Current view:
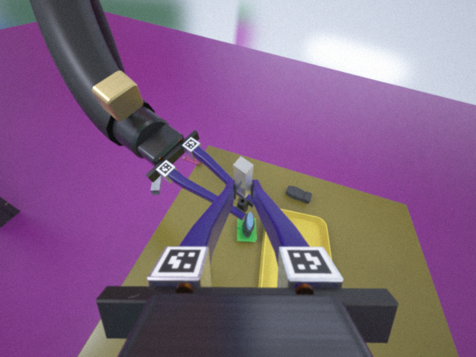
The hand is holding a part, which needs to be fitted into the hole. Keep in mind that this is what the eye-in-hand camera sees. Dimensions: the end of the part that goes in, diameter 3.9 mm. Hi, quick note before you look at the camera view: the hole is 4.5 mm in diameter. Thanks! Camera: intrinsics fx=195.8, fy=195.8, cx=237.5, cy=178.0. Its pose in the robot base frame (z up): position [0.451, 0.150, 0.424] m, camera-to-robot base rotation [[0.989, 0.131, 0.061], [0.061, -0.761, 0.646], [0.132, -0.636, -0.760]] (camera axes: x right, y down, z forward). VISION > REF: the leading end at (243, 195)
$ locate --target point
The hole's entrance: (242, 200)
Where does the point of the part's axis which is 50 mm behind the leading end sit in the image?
(243, 174)
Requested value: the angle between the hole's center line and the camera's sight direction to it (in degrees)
20°
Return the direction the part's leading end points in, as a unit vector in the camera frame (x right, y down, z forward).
[0.03, 0.40, 0.92]
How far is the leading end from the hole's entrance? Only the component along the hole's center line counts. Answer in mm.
Hard to tell from this far: roughly 5 to 28 mm. A closer look would settle it.
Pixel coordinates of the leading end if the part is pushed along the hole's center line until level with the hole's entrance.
(243, 202)
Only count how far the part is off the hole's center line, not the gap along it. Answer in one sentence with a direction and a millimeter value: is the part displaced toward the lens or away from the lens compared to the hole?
It is displaced 1.8 mm toward the lens.
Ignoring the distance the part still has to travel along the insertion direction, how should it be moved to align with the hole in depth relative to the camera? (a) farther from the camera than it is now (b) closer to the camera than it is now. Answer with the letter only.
a
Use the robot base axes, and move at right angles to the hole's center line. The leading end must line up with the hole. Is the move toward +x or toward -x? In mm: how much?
-x, 1.2 mm
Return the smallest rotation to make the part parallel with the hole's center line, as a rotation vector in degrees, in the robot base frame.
[-3, 0, -1]
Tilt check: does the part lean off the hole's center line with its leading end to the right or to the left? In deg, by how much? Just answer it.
0°
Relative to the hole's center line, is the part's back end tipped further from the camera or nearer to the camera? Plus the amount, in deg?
Nearer, 3°
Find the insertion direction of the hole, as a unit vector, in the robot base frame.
[0.14, 0.24, -0.96]
